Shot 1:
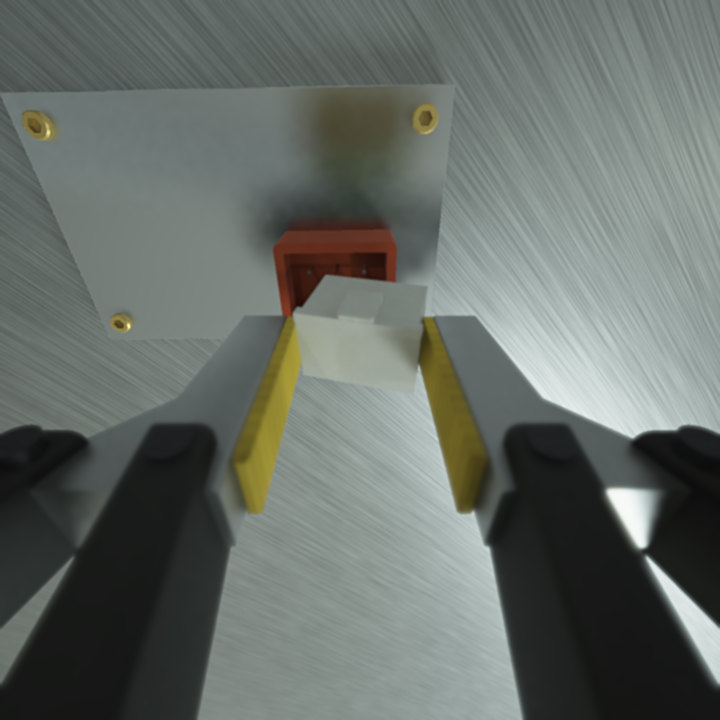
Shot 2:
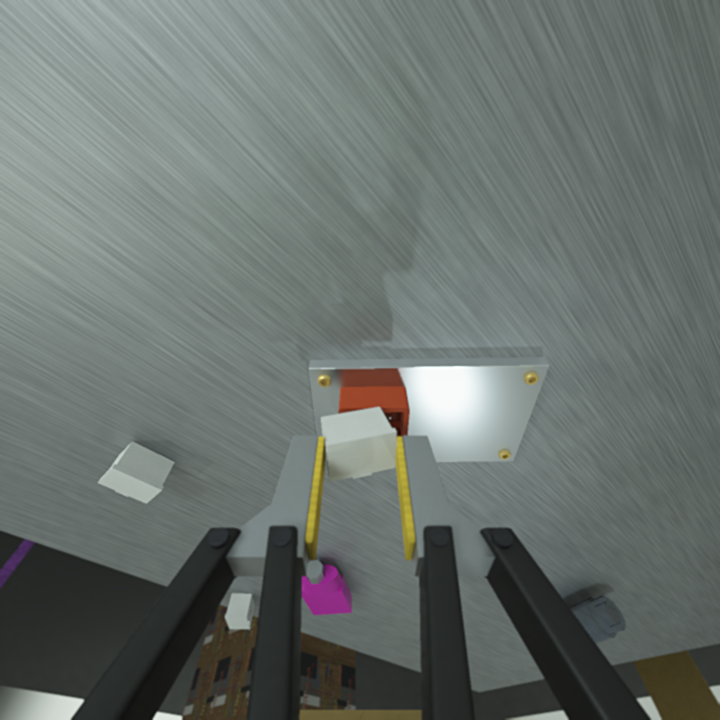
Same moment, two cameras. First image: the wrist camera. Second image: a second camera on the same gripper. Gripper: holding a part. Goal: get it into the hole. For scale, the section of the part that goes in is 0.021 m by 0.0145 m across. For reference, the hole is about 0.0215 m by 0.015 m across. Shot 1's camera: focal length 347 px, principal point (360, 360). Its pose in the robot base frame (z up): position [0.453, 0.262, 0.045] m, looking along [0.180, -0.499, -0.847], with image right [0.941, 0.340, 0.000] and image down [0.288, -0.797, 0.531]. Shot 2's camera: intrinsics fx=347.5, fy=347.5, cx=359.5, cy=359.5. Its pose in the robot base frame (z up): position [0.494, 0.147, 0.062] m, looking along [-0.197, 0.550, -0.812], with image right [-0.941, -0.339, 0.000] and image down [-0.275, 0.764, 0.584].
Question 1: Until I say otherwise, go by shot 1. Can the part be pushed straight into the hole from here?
No. Swing the part's tail end 14.9° right and 9.9° towards the camera, pivoting on its leading end. Move the part 8.5 mm left and 3.3 mm towards the camera. Then push it straight in.
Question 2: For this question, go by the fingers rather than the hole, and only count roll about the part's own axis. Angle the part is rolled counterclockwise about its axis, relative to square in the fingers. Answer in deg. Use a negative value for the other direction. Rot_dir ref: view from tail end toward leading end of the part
+1.3
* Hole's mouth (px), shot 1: (336, 287)
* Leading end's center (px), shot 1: (375, 310)
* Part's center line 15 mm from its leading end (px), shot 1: (356, 354)
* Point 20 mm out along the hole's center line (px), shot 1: (330, 329)
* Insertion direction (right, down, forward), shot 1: [0.00, -0.53, 0.85]
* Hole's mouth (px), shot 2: (374, 427)
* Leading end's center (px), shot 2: (351, 428)
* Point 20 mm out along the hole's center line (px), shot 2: (376, 472)
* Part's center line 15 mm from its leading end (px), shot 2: (362, 456)
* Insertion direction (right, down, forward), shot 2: [0.00, -0.58, 0.81]
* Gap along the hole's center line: 3.9 mm
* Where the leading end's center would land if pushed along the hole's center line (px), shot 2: (351, 420)
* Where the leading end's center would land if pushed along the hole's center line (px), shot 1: (374, 303)
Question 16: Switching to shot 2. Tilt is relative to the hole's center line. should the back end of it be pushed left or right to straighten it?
left
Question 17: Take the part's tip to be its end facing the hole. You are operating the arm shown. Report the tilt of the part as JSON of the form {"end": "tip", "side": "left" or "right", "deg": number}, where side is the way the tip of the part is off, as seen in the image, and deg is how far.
{"end": "tip", "side": "left", "deg": 15.3}
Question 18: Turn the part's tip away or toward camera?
toward
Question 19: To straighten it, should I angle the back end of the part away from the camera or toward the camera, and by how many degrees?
Away from the camera, 9.3 degrees
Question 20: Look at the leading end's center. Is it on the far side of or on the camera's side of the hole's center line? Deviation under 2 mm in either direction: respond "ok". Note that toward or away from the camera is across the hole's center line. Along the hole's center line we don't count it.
Camera's side
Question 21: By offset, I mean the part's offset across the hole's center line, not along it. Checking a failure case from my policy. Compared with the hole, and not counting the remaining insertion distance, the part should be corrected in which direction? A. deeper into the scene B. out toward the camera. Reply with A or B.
A
